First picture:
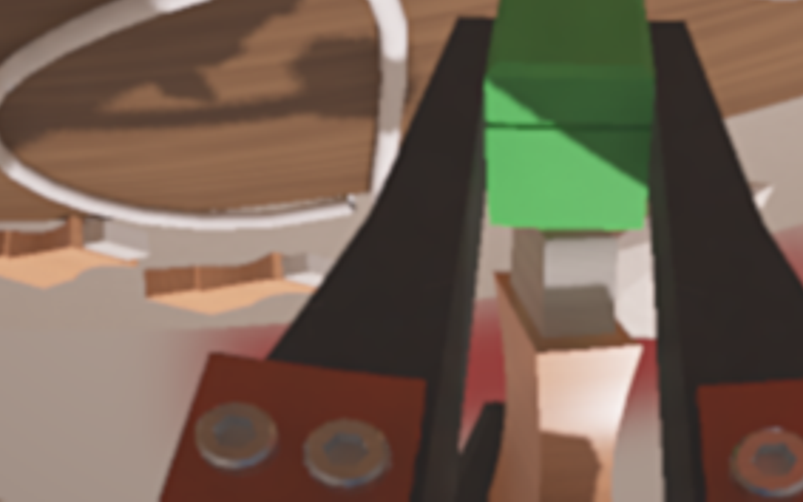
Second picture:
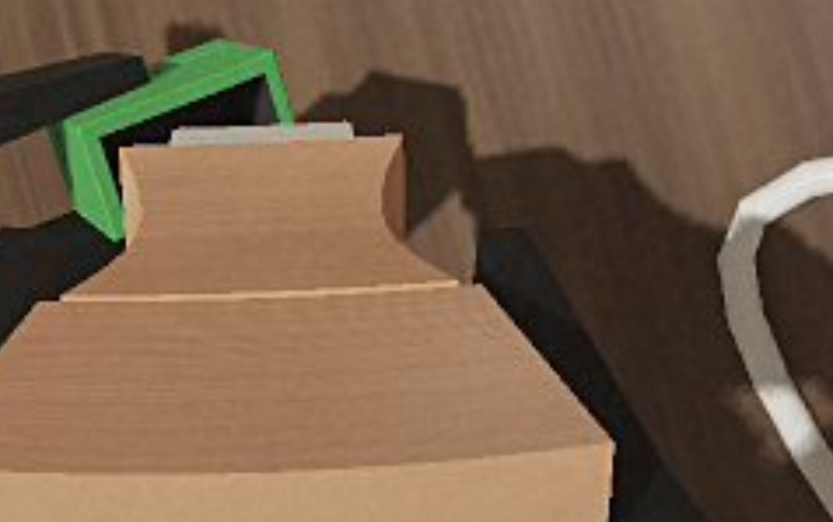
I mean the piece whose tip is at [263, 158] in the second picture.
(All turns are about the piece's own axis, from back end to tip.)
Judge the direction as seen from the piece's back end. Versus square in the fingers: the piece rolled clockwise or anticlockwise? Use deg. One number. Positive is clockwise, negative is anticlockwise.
-3
